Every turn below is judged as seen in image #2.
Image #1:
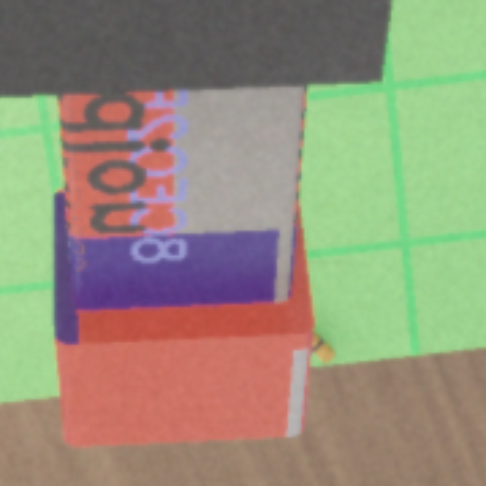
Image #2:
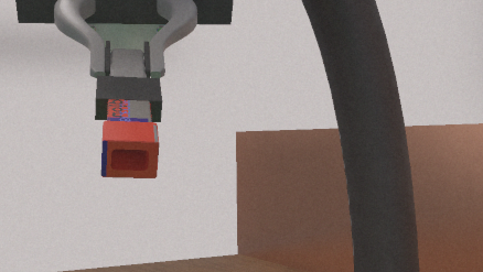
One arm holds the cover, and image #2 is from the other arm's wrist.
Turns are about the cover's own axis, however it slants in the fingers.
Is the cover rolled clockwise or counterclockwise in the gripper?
Clockwise
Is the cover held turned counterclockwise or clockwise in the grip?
Clockwise
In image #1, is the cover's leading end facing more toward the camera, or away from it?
Away
